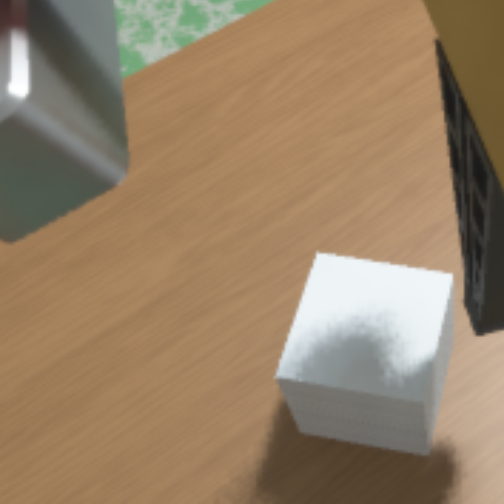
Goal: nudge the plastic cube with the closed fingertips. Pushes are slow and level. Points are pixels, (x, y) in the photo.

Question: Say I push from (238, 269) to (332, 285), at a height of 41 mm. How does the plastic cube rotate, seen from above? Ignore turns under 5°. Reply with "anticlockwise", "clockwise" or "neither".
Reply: clockwise
